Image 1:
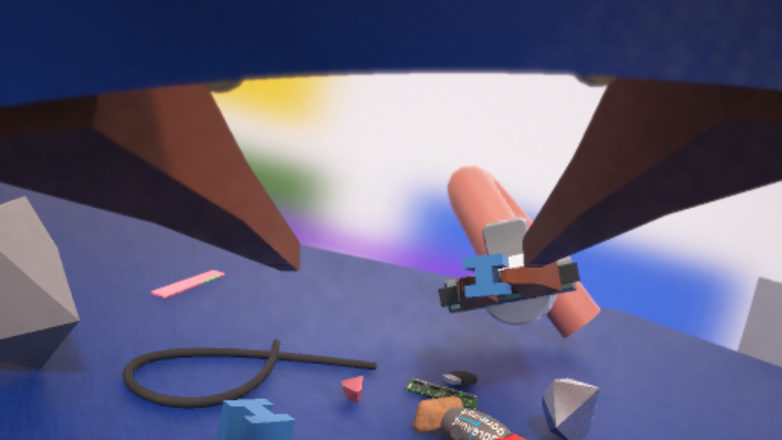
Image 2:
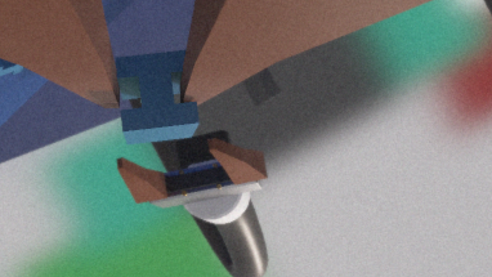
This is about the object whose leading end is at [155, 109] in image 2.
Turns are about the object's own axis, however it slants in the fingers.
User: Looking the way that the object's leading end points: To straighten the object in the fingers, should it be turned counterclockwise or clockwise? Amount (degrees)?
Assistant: 6 degrees clockwise

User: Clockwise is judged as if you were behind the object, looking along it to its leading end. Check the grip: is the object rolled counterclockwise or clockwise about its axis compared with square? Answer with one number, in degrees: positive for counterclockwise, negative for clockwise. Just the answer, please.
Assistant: 6

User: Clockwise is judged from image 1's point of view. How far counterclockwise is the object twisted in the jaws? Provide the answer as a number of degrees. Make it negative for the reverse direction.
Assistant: -6
